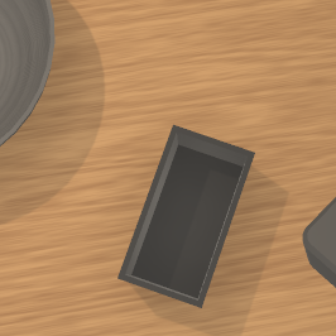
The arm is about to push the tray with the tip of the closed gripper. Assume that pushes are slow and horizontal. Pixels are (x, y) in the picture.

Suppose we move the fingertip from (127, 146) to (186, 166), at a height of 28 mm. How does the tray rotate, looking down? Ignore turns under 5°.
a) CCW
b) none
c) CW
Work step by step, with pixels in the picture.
In the picture, it goes mostly right.
The center of mass is at (187, 218).
The push's line passes above the center of mass.
Pushing right, above the center of mass, turns it clockwise.
Answer: c
